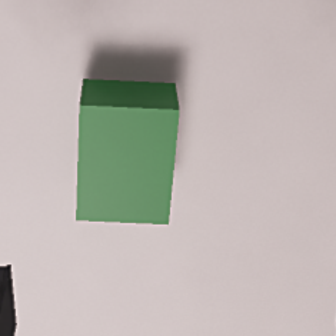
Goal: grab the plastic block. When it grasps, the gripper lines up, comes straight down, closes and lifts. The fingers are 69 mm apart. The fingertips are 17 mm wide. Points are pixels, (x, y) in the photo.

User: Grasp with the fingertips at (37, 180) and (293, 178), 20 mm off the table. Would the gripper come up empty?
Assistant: Yes.
